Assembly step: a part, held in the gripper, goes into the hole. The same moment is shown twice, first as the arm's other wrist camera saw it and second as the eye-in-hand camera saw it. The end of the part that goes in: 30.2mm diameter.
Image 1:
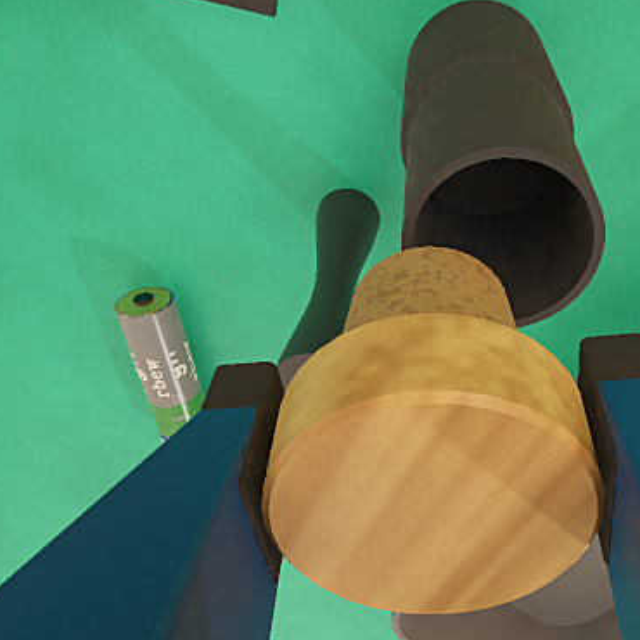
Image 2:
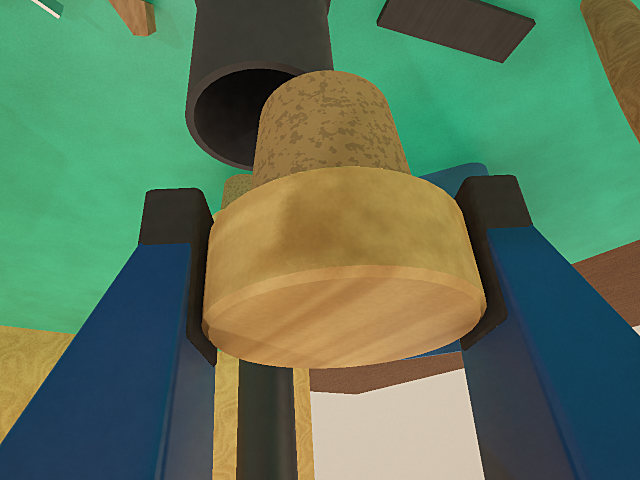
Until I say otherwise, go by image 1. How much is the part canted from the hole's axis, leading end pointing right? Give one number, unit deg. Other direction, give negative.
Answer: -1
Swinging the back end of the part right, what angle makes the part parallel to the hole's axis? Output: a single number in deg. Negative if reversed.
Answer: -1
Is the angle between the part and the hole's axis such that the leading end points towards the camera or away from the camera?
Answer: towards
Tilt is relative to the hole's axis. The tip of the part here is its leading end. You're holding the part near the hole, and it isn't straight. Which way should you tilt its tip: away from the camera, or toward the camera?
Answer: away
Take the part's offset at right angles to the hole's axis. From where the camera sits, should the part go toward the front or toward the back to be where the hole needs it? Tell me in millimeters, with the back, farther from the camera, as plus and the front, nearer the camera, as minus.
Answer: -7.7 mm
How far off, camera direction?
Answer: 7.7 mm too far from the camera.
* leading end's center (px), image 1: [429, 315]
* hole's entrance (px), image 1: [502, 245]
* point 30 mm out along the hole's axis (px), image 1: [519, 350]
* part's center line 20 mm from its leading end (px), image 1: [431, 394]
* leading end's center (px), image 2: [325, 125]
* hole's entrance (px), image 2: [264, 125]
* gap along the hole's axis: 0.0081 m
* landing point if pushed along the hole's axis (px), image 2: [322, 97]
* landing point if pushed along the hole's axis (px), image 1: [430, 290]
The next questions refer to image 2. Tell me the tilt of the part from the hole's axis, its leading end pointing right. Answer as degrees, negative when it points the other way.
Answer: 1
